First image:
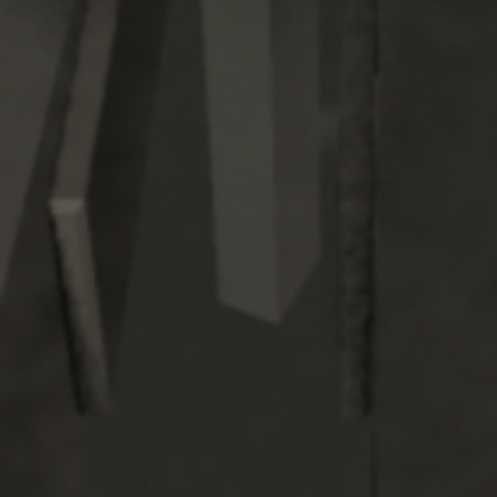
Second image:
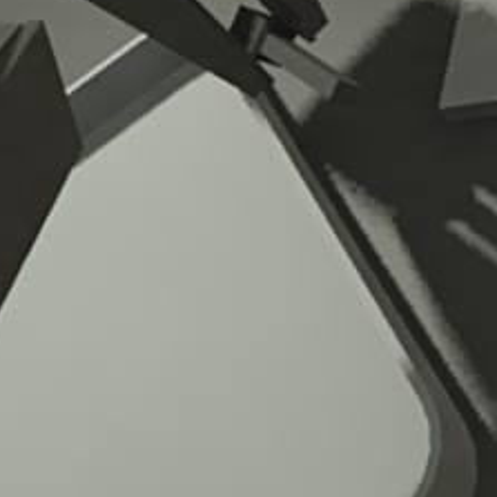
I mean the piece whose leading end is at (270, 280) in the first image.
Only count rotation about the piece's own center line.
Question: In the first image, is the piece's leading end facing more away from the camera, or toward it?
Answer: Away

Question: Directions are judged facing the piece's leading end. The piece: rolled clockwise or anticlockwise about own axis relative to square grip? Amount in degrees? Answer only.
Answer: 24° anticlockwise
